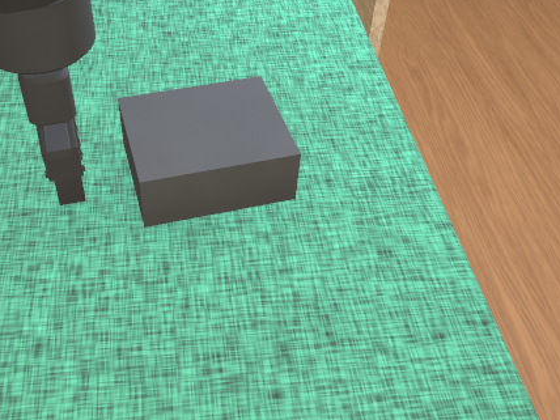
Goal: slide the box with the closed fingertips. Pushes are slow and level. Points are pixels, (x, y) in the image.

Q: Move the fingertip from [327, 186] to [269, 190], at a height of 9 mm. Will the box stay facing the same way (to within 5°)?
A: No.

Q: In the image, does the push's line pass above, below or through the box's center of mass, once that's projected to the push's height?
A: Below it

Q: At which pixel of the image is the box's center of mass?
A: [205, 147]

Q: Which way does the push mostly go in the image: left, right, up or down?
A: left
